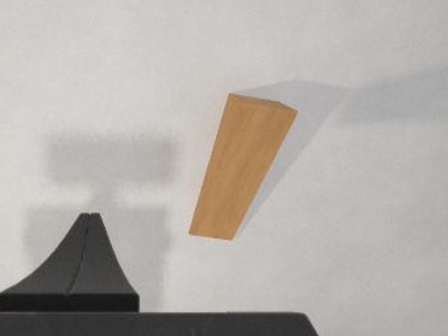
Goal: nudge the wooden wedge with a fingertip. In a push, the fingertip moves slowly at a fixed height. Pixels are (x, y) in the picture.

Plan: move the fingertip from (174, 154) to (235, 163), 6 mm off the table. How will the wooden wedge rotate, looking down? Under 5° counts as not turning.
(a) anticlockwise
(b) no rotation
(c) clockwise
a
